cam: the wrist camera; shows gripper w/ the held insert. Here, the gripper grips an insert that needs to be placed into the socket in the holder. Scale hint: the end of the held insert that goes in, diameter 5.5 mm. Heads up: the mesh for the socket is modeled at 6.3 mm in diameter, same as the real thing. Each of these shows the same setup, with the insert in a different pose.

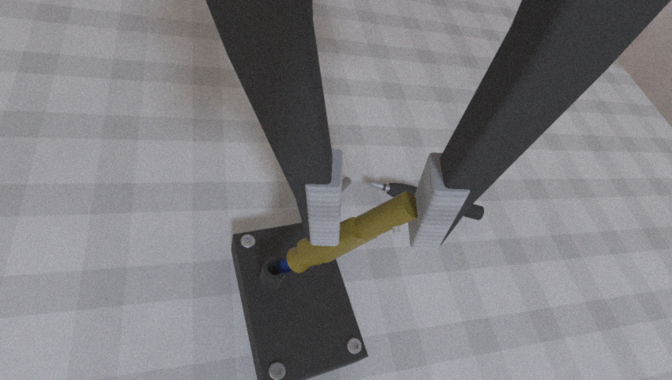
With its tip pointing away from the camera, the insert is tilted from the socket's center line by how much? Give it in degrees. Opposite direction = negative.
-8

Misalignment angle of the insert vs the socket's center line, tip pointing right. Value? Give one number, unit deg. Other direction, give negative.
-24
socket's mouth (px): x=275, y=267

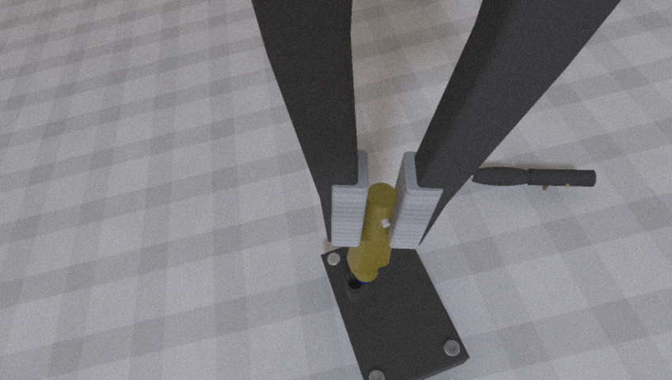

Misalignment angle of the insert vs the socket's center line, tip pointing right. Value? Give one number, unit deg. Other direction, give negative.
-9
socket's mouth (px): x=355, y=282

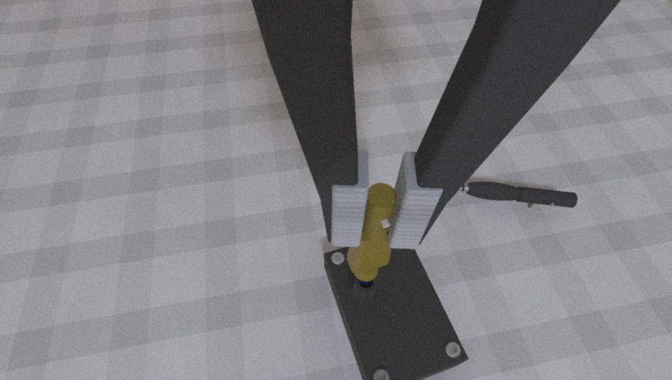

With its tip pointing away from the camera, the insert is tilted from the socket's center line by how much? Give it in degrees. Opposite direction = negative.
0

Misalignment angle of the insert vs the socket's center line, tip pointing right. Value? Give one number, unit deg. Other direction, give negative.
0
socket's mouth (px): x=365, y=281

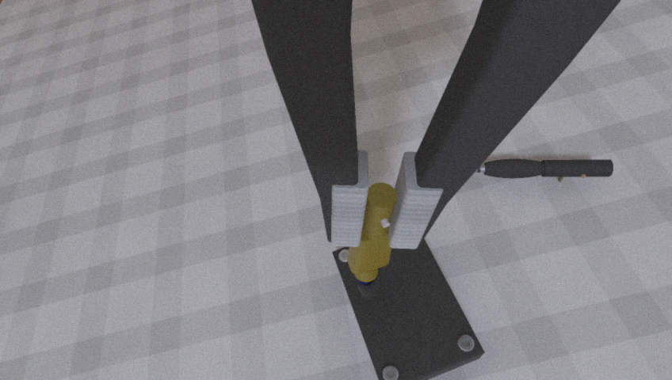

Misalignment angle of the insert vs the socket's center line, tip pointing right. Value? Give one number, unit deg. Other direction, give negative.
-12
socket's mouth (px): x=366, y=278

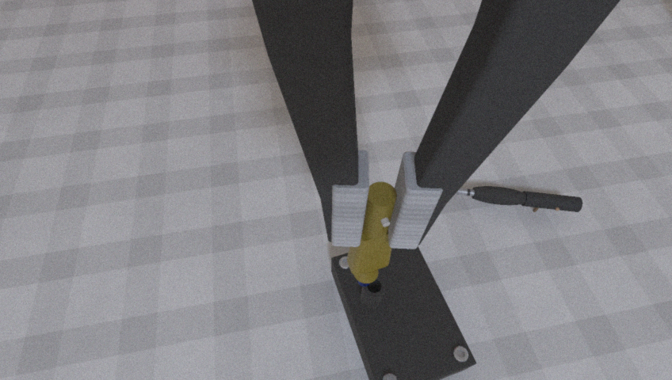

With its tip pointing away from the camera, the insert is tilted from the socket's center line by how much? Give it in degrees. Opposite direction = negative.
-1

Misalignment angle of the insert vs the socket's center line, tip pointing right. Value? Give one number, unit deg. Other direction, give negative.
0
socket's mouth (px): x=374, y=285
